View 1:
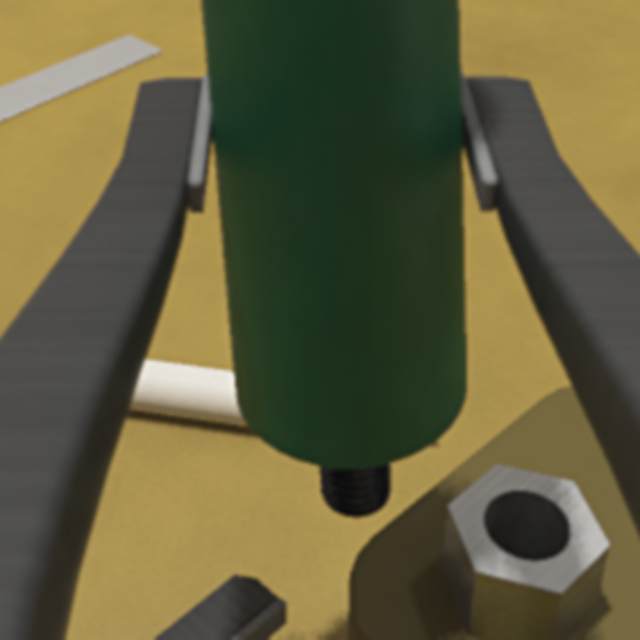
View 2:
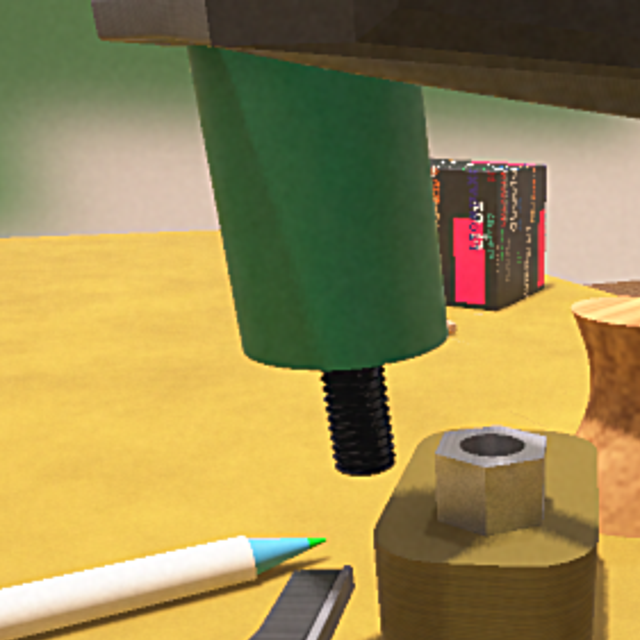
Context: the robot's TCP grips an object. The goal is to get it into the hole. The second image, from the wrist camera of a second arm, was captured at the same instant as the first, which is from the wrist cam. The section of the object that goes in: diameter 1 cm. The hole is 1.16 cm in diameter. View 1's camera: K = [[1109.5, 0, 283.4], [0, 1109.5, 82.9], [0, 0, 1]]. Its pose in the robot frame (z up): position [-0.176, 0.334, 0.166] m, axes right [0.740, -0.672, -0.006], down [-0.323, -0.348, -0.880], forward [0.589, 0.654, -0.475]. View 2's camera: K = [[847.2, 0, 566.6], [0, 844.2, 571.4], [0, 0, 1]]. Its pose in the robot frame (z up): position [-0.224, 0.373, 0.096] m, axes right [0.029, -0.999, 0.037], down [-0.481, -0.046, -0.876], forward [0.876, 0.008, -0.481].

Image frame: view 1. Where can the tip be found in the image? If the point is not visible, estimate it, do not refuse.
[356, 491]
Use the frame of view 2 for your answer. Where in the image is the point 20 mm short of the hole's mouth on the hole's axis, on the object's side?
[491, 329]
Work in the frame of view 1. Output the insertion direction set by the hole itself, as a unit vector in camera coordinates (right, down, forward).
[0.01, 0.88, 0.47]
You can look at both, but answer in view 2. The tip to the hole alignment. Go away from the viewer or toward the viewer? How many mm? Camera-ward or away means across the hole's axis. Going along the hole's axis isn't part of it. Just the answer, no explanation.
9.4 mm away
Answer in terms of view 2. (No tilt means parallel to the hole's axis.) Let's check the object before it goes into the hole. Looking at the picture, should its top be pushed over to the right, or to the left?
Right
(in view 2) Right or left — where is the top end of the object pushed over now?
It is pushed over to the left.
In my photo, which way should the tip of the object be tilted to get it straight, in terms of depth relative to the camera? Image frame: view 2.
Toward the camera
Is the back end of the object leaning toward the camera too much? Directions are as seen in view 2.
Yes
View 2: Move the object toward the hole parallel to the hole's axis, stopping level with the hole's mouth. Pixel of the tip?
[366, 467]
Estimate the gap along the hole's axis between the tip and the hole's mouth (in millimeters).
0.4
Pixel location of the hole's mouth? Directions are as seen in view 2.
[492, 444]
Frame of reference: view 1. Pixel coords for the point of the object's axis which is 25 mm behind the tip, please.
[348, 352]
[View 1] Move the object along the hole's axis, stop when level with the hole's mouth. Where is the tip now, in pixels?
[356, 493]
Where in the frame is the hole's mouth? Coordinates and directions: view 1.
[527, 524]
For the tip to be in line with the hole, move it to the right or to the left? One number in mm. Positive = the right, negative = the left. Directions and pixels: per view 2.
21.2
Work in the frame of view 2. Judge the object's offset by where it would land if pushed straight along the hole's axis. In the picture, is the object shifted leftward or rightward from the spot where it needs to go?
It's shifted leftward.
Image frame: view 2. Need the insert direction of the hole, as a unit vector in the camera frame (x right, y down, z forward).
[-0.04, 0.88, 0.48]
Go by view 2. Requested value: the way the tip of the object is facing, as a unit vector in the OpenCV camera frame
[0.01, 0.86, 0.52]
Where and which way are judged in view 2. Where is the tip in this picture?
[366, 465]
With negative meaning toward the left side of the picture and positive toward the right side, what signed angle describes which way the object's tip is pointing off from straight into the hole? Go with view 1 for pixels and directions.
+3.6°
